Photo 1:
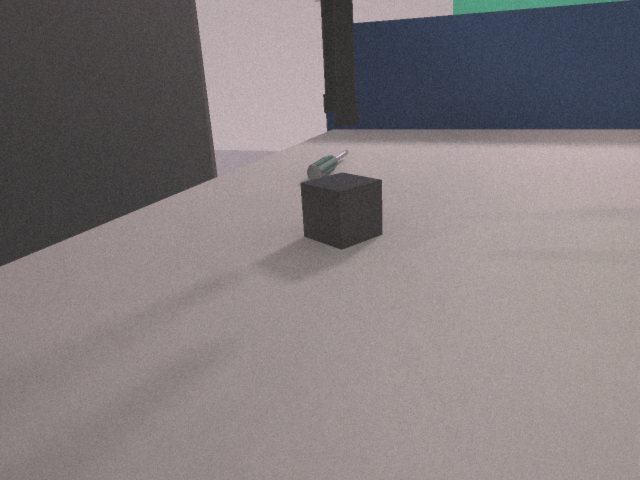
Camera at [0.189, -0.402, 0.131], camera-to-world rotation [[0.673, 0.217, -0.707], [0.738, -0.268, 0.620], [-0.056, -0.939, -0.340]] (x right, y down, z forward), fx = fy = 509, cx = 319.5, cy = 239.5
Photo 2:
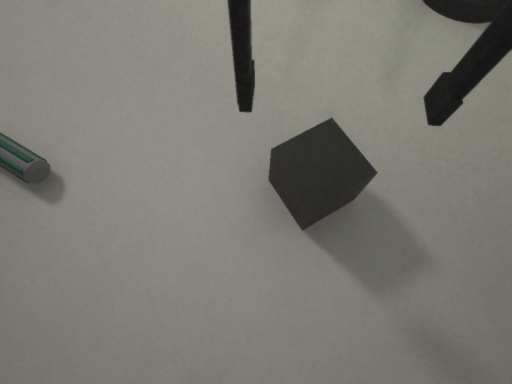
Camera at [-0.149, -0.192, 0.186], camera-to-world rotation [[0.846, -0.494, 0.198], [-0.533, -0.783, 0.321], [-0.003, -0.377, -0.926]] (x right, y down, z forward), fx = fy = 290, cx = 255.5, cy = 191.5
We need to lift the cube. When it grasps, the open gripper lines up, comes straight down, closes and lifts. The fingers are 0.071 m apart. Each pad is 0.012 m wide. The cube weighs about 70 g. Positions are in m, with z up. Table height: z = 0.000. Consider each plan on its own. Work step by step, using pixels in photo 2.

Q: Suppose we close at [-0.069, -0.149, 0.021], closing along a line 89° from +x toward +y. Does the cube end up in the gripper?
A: Open fingertips: [295, 133] and [363, 220]
Their height above the table: 0.021 m
Way in: clear.
The fingers overlap it by 0.022 m from their tips.
Width at the pads: 0.042 m
Once gripped, the pads press on it head-on.
Weight: about 70 g
Center of mass: [316, 176], 0.007 m horizontally from the middle of where it's gripped
The pads can hold that.
Answer: Yes

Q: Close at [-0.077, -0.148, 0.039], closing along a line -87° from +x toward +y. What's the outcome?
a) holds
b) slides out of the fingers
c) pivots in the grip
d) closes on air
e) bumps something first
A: Open fingertips: [284, 123] and [365, 214]
Their height above the table: 0.039 m
Way in: clear.
The fingers overlap it by 0.003 m from their tips.
Width at the pads: 0.043 m
Once gripped, the pads press on it head-on.
Weight: about 70 g
Center of mass: [316, 176], 0.001 m horizontally from the middle of where it's gripped
The pads can hold that.
Answer: a

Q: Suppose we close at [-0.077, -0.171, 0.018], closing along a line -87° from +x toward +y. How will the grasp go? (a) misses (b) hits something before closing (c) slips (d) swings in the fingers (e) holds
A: Open fingertips: [301, 168] and [379, 259]
Their height above the table: 0.018 m
Way in: a finger hits the cube at [293, 149].
Answer: b
